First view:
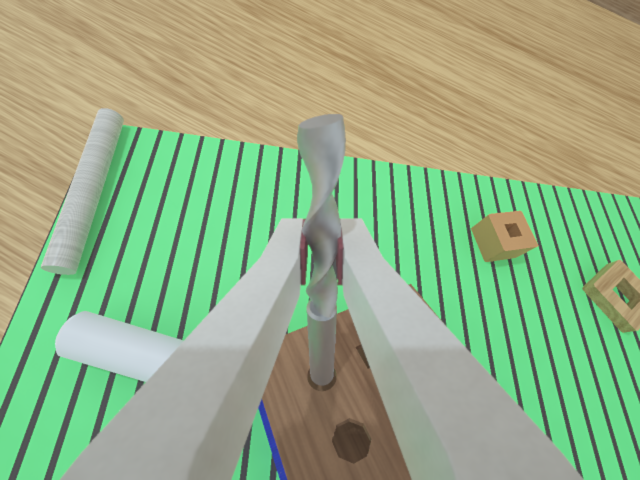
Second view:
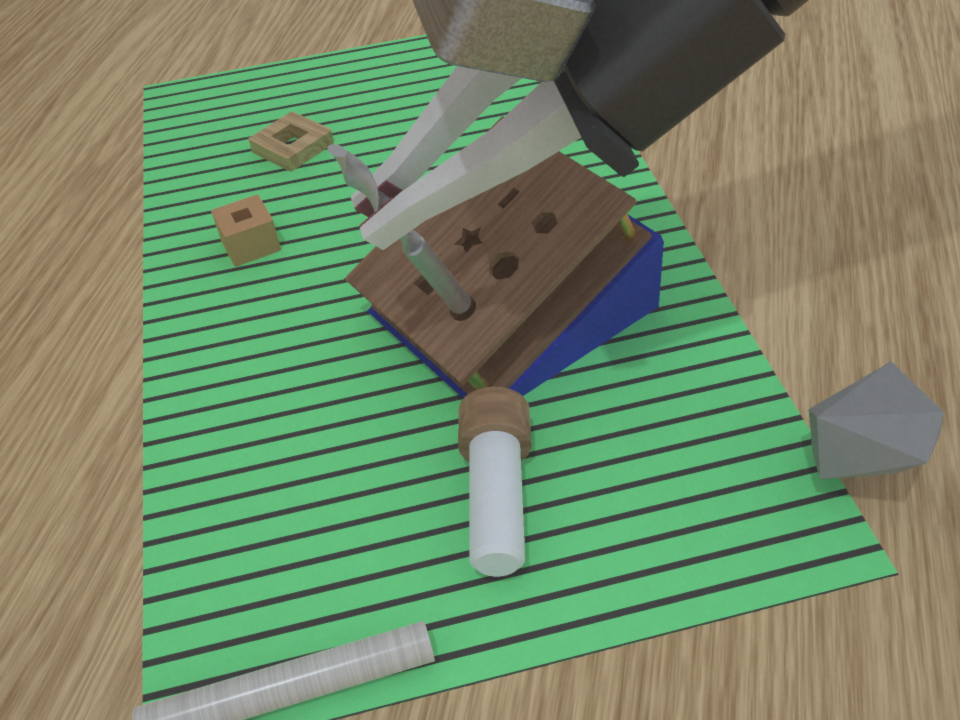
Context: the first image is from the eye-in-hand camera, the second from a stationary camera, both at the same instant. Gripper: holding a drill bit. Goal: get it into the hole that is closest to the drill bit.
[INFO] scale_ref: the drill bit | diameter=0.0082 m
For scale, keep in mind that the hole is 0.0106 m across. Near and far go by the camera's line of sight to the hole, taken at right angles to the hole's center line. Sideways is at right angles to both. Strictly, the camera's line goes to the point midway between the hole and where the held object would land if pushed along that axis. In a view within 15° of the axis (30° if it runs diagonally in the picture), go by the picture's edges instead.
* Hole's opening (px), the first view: [321, 376]
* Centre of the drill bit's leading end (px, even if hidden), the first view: [321, 374]
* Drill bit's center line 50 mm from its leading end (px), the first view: [321, 287]
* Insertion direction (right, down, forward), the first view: [0.00, 0.73, 0.68]
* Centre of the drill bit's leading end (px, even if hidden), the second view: [461, 305]
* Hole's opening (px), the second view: [462, 308]
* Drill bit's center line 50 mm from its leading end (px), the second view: [401, 231]
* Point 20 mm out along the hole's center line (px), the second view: [440, 280]
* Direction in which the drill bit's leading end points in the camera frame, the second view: [0.37, 0.43, 0.82]
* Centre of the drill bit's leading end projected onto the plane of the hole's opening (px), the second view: [463, 307]
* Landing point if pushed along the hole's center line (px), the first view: [321, 377]
